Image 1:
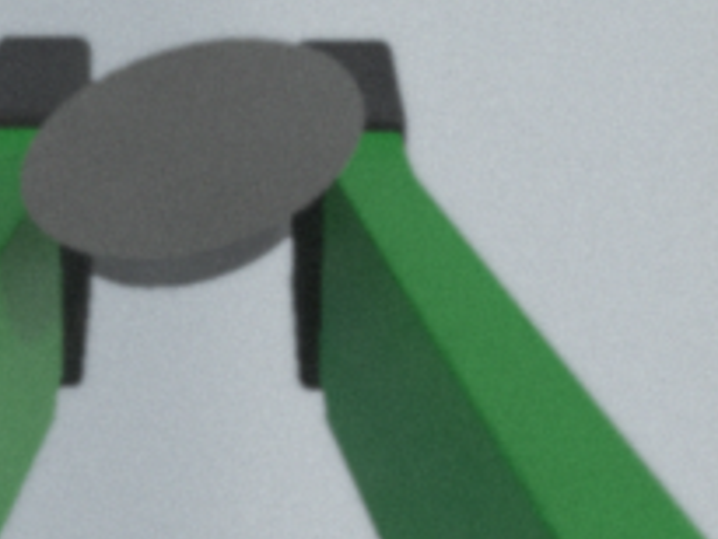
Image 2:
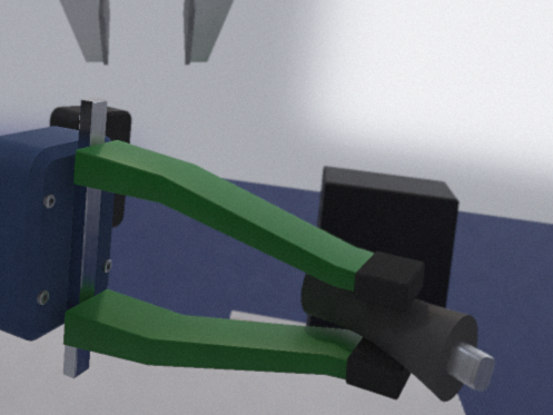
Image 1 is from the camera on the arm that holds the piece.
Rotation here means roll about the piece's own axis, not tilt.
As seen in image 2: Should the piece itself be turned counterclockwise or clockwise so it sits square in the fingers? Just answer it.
Counterclockwise
